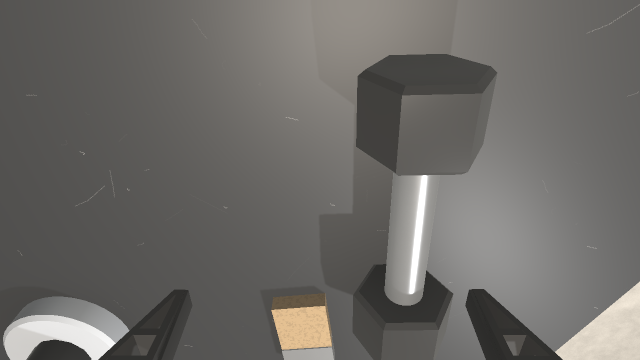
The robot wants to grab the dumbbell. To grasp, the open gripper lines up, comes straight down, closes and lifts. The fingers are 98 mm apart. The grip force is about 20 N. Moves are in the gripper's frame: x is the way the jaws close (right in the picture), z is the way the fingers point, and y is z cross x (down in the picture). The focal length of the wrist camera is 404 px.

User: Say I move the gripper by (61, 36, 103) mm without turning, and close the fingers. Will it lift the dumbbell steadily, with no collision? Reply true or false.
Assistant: true
